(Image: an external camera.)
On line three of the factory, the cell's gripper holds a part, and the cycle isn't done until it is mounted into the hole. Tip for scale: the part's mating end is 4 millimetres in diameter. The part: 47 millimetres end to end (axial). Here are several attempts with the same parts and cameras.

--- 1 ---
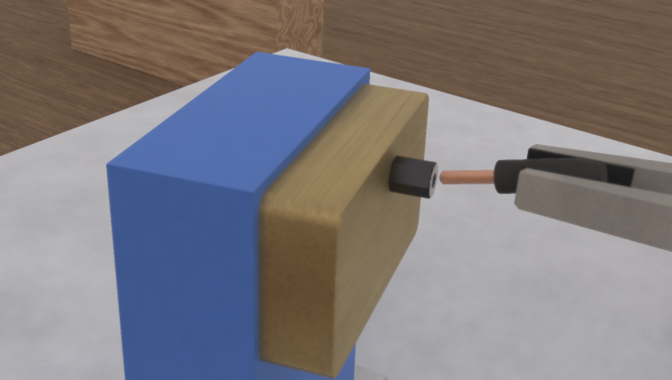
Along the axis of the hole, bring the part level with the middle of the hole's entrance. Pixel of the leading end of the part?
x=436, y=176
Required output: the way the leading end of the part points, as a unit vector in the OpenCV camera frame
[-0.85, 0.00, 0.52]
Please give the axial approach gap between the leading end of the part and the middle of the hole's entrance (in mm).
1

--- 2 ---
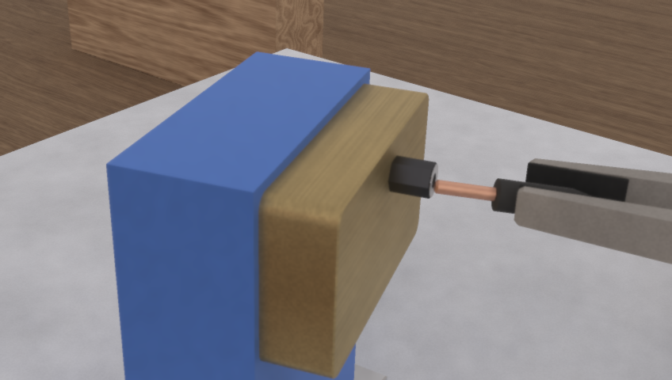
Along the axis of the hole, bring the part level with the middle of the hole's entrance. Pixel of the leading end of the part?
x=431, y=185
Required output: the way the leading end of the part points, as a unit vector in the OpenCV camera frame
[-0.99, -0.13, -0.10]
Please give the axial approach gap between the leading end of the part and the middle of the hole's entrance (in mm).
1

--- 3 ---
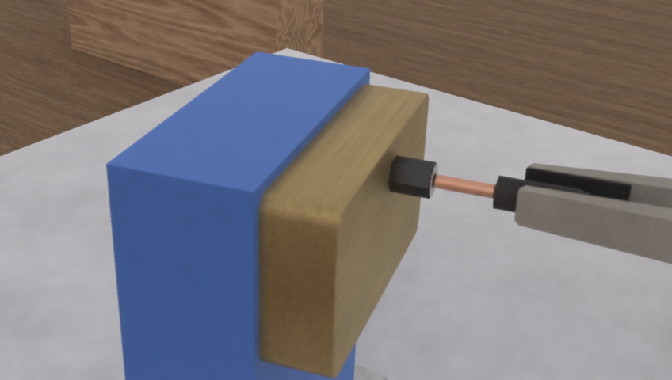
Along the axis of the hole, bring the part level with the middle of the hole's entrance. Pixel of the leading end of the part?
x=433, y=180
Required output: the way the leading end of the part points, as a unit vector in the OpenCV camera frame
[-0.94, -0.18, 0.28]
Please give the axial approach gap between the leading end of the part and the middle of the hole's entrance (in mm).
0

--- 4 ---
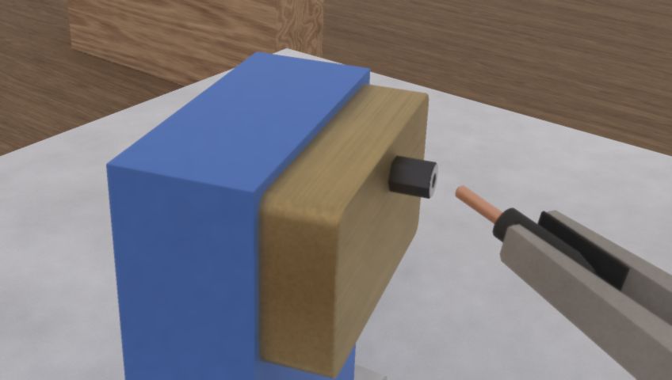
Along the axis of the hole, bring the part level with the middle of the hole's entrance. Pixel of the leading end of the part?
x=433, y=185
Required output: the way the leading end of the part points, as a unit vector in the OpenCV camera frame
[-0.62, -0.49, 0.61]
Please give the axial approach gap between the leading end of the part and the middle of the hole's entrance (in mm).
7

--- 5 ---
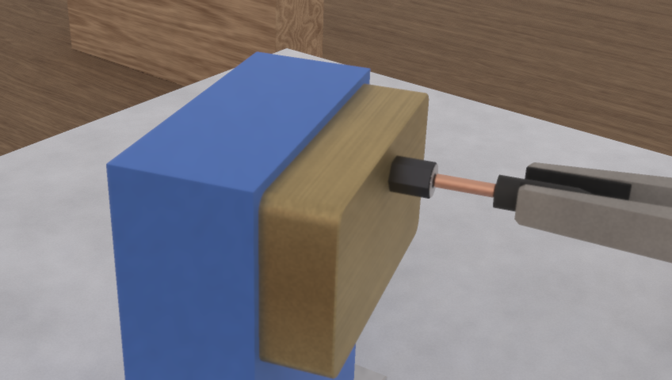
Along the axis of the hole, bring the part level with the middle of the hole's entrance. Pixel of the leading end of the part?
x=433, y=180
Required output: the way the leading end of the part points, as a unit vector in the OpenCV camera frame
[-0.95, -0.18, 0.27]
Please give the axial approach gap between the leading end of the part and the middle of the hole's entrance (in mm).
0

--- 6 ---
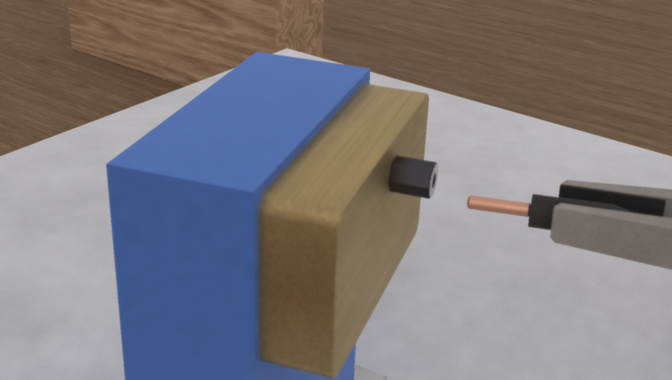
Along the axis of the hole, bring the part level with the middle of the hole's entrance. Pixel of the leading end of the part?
x=434, y=195
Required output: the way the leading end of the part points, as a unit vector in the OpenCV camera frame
[-0.96, -0.13, 0.26]
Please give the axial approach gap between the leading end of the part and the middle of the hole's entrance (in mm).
10
